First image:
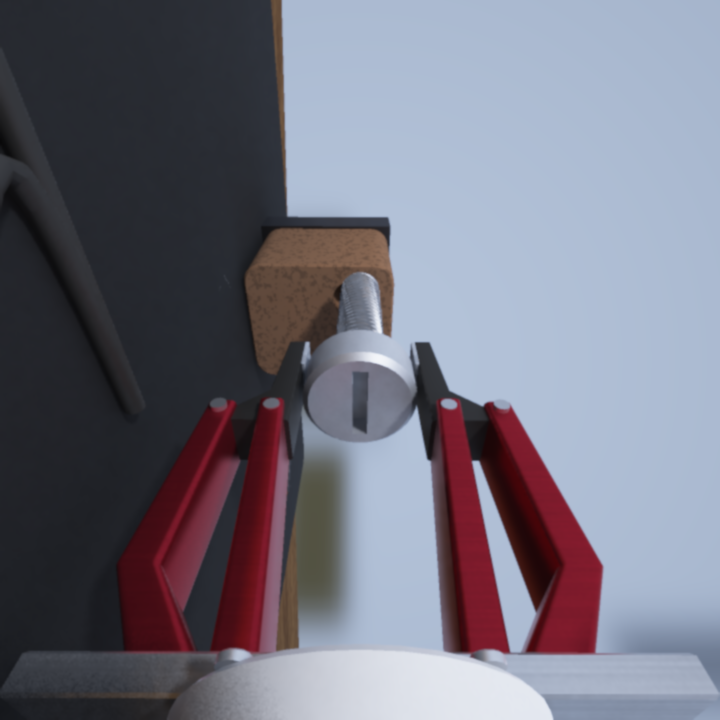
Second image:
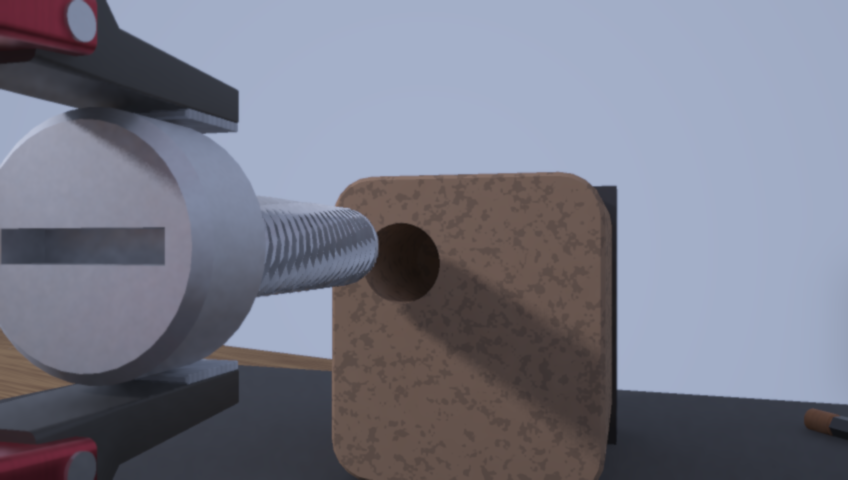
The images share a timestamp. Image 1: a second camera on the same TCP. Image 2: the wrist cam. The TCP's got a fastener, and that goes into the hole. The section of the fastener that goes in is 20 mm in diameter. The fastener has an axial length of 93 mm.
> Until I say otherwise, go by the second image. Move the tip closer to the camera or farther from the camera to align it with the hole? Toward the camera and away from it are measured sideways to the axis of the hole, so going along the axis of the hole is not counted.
closer

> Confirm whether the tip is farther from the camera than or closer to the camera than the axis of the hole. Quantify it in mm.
farther, 11.2 mm

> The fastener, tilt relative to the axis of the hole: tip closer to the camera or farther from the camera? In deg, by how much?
closer, 0.6 degrees

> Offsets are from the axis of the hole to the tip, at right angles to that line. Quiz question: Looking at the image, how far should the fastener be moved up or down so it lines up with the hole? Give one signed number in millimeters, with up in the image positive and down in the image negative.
-4.6 mm

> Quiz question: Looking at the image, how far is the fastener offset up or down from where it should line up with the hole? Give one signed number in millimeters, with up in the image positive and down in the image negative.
+4.6 mm
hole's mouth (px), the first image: (351, 299)
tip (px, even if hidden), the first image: (360, 289)
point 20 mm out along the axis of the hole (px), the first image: (351, 315)
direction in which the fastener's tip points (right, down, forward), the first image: [0.00, -0.54, 0.84]
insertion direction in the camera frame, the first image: [-0.01, -0.55, 0.83]
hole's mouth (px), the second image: (400, 263)
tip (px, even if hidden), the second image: (343, 246)
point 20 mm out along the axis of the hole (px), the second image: (376, 264)
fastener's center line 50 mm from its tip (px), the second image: (244, 246)
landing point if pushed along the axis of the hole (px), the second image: (360, 246)
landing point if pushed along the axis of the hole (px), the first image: (359, 280)

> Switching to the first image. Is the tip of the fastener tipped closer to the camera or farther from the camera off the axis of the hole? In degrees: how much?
farther, 0.6 degrees
